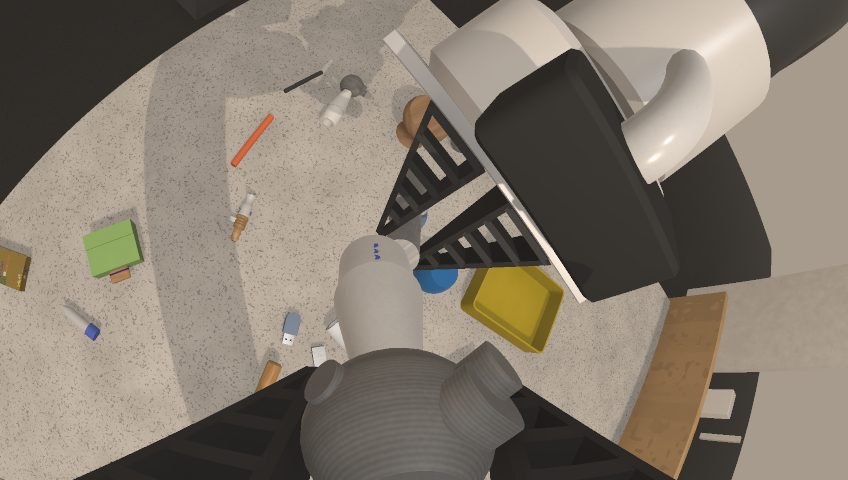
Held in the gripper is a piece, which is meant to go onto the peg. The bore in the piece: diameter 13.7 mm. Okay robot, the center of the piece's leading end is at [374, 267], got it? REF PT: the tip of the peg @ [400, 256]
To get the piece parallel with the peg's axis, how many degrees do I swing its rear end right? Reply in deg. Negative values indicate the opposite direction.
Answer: -10.2

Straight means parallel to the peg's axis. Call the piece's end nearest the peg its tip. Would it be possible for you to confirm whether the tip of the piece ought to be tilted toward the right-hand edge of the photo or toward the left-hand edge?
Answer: It ought to be tilted toward the right-hand edge.

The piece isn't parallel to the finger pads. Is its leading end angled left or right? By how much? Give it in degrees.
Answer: 10.4° left

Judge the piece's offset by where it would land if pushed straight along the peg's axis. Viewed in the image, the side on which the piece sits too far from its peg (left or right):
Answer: Left

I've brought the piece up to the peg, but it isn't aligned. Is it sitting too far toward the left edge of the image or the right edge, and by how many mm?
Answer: The left edge, 8 mm

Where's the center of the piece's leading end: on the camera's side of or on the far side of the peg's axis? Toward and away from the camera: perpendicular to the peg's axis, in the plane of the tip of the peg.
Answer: Camera's side

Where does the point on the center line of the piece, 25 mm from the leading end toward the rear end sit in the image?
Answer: [379, 309]

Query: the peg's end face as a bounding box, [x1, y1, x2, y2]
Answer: [382, 239, 419, 273]

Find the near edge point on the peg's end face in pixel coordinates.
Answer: [404, 239]

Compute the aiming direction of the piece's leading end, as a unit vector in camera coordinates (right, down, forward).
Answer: [-0.17, -0.36, 0.92]

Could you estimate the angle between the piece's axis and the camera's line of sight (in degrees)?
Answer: 25.1

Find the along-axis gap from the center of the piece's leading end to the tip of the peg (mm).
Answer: 19

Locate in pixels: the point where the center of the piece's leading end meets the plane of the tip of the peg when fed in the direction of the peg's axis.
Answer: [381, 244]

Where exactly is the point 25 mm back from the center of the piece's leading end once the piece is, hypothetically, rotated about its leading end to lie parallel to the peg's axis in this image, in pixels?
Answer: [361, 308]
